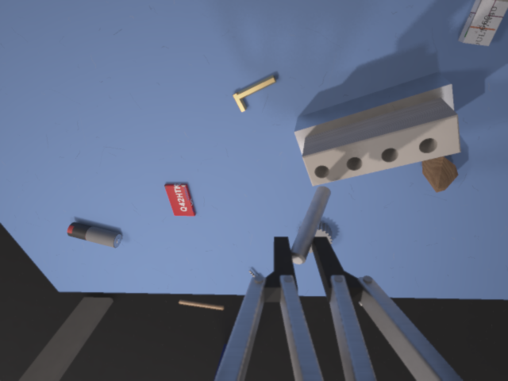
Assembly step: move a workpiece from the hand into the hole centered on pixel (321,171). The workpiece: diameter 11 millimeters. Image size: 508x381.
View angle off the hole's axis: 30°
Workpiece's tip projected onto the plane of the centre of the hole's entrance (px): (324, 182)
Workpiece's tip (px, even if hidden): (324, 190)

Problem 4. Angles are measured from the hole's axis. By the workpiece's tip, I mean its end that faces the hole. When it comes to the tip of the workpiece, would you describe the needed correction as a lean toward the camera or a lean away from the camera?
Away
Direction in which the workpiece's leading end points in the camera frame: [0.41, -0.66, 0.63]
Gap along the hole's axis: 10.9 mm

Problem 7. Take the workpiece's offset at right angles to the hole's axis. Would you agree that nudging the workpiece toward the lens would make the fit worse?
No

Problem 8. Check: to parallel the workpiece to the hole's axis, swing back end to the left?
No

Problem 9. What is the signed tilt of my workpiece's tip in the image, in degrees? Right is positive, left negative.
14°

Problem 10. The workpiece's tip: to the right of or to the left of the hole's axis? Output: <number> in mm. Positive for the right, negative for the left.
2.1

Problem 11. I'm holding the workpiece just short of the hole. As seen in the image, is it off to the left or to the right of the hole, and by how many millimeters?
To the right, 2.1 mm
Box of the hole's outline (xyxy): [314, 165, 329, 178]
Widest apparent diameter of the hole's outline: 15 px
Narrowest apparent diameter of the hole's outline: 13 px
